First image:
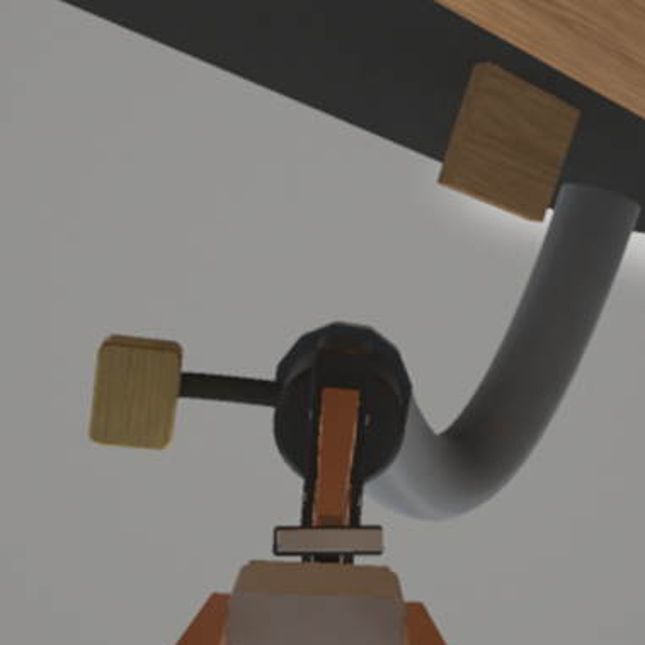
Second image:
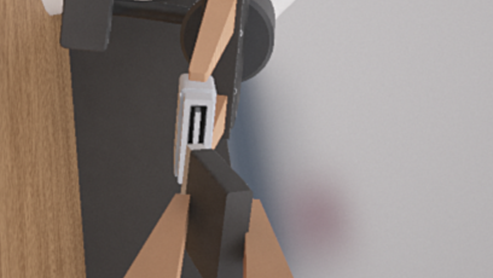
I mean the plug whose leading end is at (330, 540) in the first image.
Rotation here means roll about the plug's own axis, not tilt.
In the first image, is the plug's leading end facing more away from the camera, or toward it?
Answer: toward
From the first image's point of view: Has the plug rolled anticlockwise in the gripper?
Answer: yes
